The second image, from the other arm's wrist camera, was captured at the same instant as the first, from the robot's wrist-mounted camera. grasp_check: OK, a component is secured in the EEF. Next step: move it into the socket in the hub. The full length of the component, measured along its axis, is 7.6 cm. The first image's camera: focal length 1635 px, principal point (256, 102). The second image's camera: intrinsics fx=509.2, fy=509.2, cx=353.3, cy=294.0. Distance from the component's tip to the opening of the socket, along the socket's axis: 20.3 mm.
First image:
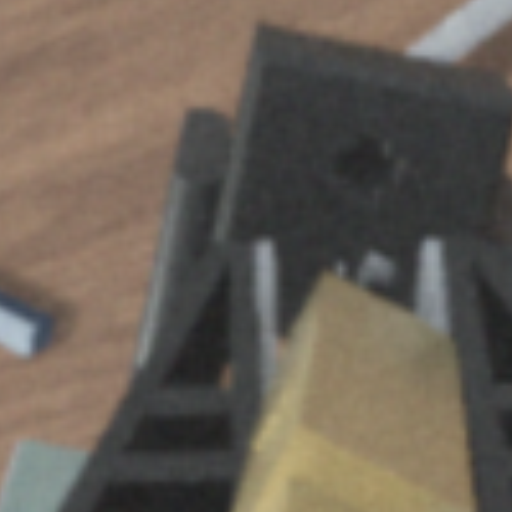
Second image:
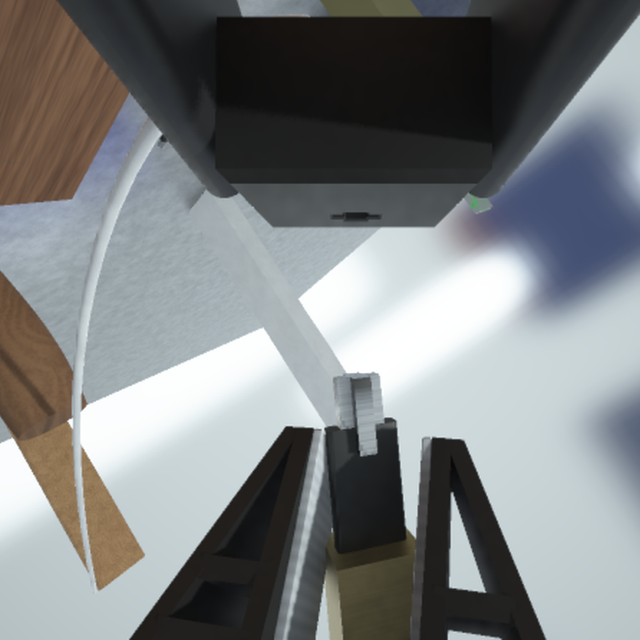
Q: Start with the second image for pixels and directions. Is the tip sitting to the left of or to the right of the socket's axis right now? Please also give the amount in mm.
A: 0.0 mm
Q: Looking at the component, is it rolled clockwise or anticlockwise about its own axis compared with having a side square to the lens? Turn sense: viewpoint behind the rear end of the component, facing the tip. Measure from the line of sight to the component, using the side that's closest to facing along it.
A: clockwise
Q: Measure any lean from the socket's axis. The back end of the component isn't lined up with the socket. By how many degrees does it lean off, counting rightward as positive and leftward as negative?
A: +5°
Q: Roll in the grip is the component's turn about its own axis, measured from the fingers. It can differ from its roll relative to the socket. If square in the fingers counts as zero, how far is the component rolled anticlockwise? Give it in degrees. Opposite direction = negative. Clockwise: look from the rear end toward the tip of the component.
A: -27
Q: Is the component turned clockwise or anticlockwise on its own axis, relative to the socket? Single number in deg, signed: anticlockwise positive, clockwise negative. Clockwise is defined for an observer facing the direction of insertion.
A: -15
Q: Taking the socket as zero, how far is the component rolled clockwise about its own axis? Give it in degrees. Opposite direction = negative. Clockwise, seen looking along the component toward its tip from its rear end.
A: +15
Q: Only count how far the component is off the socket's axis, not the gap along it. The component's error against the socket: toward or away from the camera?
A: Toward
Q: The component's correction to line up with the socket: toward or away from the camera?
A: Away
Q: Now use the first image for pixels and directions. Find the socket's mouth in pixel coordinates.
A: (365, 169)
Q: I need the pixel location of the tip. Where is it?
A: (365, 284)
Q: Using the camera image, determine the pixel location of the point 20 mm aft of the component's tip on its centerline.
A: (360, 357)
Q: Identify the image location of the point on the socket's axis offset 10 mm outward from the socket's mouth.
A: (371, 195)
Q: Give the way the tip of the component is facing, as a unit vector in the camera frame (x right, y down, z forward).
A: [0.09, -0.16, 0.98]
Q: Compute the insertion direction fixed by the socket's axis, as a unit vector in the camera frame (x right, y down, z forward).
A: [0.01, -0.20, 0.98]
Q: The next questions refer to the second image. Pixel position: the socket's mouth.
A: (355, 217)
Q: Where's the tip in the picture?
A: (356, 375)
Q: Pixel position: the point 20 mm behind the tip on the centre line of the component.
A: (370, 539)
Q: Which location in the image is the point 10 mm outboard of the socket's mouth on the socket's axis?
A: (355, 291)
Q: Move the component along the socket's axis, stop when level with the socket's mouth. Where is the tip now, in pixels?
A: (356, 209)
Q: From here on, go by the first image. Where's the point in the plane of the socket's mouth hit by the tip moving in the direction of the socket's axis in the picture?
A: (353, 220)
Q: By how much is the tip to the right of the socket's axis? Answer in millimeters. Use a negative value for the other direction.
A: -1.1
